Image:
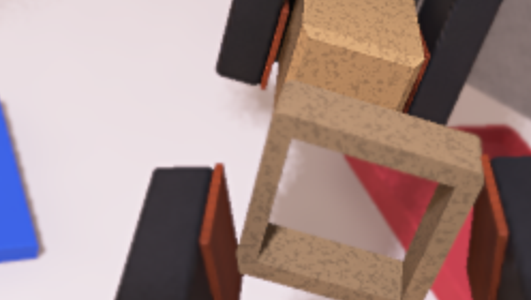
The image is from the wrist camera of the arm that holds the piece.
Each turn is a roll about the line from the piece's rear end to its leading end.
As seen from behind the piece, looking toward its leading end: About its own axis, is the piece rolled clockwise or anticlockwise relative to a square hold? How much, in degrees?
clockwise, 18°

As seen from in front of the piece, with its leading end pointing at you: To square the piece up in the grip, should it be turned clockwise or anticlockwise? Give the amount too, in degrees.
clockwise, 18°
